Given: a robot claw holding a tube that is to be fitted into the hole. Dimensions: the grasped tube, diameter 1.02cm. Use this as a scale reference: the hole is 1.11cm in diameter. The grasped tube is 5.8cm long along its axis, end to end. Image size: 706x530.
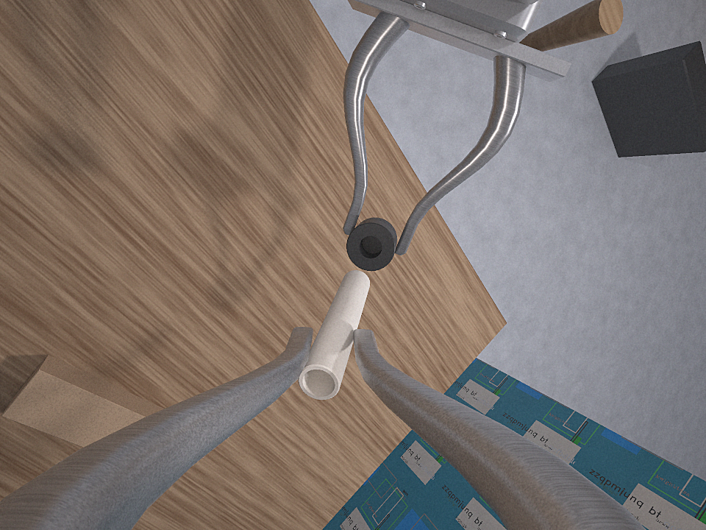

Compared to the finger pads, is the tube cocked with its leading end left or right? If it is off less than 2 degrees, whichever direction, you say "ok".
right
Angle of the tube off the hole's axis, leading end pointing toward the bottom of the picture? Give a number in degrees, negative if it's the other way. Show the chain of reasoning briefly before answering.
Leading end at [356, 283]
50 mm back along its center line: [326, 362]
If it were straight, that would be at [328, 336]
The difference has a component of 27.3 px toward the bottom of the picture
At about 3.67 px/mm, that's 27.3 / 3.67 = 7.4 mm
Its back end leans asin(7.4 / 50) = 9° that way, so its leading end points toward the top of the picture
Answer: -9
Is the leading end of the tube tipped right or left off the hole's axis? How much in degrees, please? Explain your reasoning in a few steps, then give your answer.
Leading end at [356, 283]
50 mm back along its center line: [326, 362]
If it were straight, that would be at [328, 336]
The difference has a component of 3.1 px left
At about 3.89 px/mm, that's 3.1 / 3.89 = 0.8 mm
Its back end leans asin(0.8 / 50) = 1° that way, so its leading end points right
Answer: 1 degree right
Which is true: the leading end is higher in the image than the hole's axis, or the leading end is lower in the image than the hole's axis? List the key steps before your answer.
Leading end at [356, 283], hole at [370, 247]
Gap along the axis ≈ 48.4 mm
Pushed straight in, it lands at [370, 256]
Its miss has a component of 9.0 px toward the bottom of the picture
Scale that way ≈ 2.04 px/mm
Offset = 9.0 / 2.04 = 4.4 mm
Answer: lower
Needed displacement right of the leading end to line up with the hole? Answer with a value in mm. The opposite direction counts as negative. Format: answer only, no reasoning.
0.2
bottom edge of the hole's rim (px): [370, 258]
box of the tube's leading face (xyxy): [342, 270, 370, 295]
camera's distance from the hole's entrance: 19.6 cm
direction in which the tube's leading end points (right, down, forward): [0.16, -0.37, 0.92]
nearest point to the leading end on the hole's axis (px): [356, 271]
